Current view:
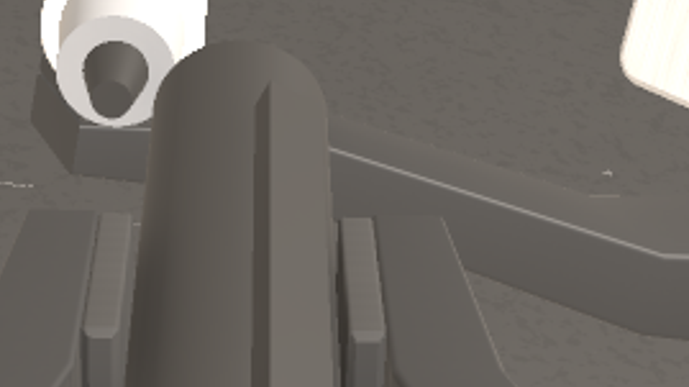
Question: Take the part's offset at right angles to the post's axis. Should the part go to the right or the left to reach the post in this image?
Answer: The left
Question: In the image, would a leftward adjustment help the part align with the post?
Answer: Yes
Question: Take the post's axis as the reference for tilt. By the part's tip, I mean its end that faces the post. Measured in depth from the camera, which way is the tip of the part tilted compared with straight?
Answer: Toward the camera
